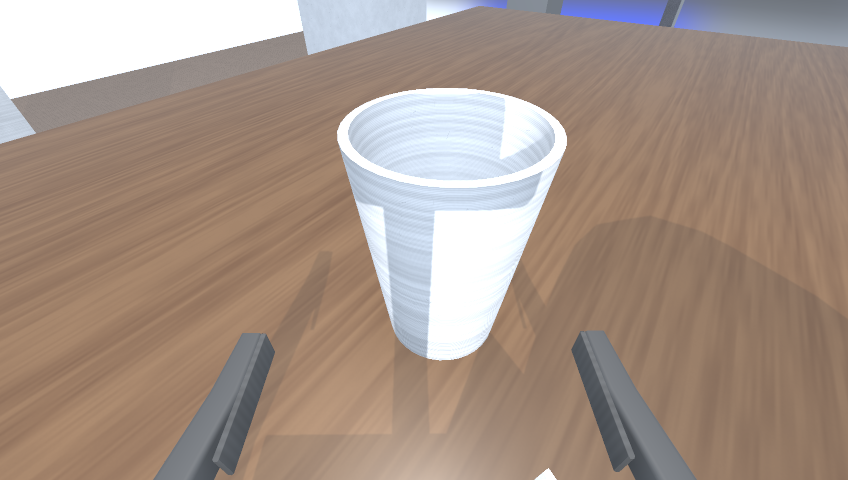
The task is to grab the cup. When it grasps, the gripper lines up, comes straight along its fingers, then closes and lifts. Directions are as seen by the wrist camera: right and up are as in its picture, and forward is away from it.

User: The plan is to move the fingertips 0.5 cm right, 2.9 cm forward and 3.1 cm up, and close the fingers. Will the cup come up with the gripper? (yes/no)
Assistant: yes

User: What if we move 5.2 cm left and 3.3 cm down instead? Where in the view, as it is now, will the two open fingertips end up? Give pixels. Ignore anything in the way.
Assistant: [116, 438] and [419, 436]

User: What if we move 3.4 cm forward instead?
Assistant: [304, 319] and [542, 318]

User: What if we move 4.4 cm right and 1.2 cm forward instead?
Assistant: [405, 332] and [680, 330]

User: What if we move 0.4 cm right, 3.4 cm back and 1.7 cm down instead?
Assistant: [228, 454] and [653, 450]
